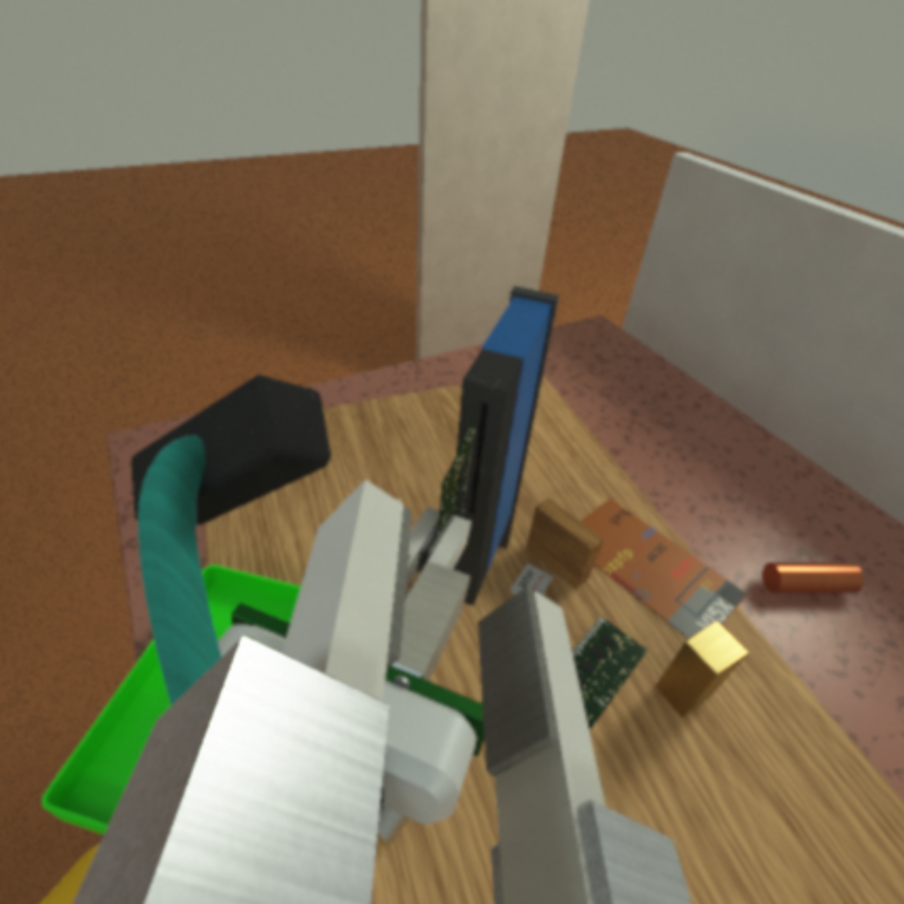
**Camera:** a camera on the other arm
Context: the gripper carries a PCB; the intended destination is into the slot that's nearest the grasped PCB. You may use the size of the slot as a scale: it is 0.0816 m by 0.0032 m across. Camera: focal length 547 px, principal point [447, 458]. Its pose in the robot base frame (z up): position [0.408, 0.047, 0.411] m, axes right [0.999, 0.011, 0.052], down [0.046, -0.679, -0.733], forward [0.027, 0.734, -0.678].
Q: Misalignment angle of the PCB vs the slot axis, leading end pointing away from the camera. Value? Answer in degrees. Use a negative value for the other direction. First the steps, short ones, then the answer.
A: If it were straight, the PCB would be seen about 47° from end-on
It's seen about 48° from end-on
Its tail end leans 48 - 47 = 1° away from the camera, so its leading end points towards the camera
Answer: -1
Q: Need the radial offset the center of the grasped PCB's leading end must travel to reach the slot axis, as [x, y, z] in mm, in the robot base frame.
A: [0.4, -0.1, -2.5]
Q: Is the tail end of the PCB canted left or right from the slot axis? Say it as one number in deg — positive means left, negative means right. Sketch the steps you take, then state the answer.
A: Leading end at [466, 482]
20 mm back along its center line: [453, 510]
If it were straight, that would be at [452, 509]
The difference has a component of 0.8 px right
At about 2.06 px/mm, that's 0.8 / 2.06 = 0.4 mm
Its tail end leans asin(0.4 / 20) = 1° that way, so its leading end points left
Answer: -1
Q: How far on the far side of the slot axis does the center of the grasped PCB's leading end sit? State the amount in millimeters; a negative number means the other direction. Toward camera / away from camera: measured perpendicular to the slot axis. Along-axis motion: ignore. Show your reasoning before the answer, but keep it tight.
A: Leading end at [466, 482], slot at [477, 464]
Gap along the axis ≈ 17.4 mm
Pushed straight in, it lands at [476, 461]
Its miss has a component of 3.1 px towards the camera
Scale that way ≈ 1.33 px/mm
Offset = 3.1 / 1.33 = 2.3 mm
Answer: -2.3
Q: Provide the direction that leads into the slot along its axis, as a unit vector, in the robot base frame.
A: [0.34, 0.94, 0.00]
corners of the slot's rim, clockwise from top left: [481, 403], [487, 405], [473, 515], [468, 513]
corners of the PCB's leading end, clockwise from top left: [472, 426], [475, 426], [461, 528], [458, 527]
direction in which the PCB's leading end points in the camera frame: [0.34, -0.65, 0.68]
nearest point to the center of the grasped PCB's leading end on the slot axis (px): [466, 486]
